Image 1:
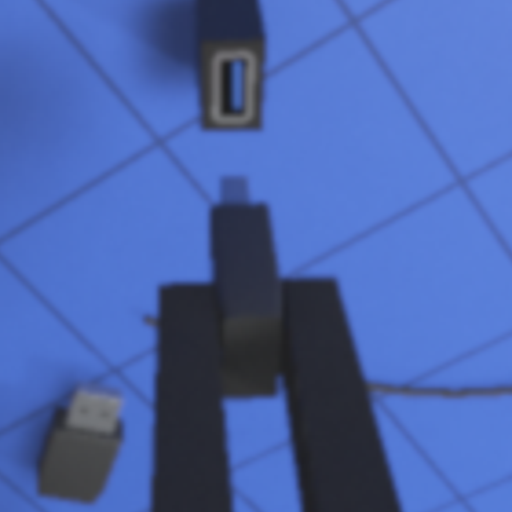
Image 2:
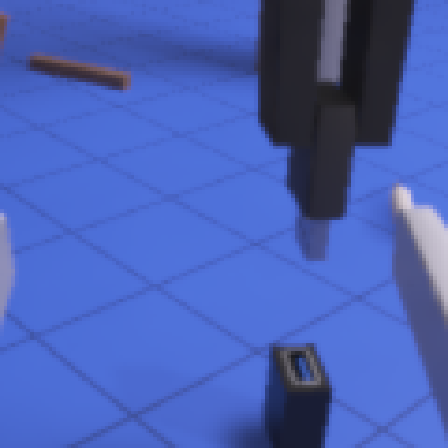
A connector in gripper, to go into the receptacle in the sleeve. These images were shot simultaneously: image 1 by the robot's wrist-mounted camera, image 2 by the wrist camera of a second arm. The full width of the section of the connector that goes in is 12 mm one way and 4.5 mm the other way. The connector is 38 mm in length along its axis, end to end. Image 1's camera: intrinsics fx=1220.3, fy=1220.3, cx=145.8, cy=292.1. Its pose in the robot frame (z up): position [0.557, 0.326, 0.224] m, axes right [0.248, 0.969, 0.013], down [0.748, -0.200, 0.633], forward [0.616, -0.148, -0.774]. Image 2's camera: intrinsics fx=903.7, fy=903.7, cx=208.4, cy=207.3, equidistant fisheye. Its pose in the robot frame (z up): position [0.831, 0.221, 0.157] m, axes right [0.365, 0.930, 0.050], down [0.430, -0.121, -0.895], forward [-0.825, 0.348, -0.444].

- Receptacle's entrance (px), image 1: [233, 87]
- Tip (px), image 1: [233, 204]
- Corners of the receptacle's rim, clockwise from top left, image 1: [219, 57], [248, 57], [245, 117], [218, 117]
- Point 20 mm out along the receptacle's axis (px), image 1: [240, 145]
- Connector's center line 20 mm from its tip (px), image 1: [242, 280]
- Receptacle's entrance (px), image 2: [301, 366]
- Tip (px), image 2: [309, 249]
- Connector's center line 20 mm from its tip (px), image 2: [318, 169]
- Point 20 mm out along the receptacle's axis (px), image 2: [309, 299]
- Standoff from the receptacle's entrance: 0.0347 m
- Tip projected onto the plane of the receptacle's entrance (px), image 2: [294, 371]
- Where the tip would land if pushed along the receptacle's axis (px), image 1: [221, 97]

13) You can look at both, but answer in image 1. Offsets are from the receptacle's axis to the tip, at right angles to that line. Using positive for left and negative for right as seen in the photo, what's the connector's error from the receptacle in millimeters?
+2.5 mm

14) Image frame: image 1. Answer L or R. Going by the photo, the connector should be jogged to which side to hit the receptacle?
R

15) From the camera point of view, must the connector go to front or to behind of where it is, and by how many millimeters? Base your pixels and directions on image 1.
To front, 1.7 mm

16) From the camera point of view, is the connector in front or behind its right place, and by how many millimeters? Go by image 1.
Behind, 1.7 mm

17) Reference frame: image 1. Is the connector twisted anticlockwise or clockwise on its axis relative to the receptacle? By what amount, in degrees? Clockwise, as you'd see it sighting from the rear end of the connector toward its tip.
Anticlockwise, 2°
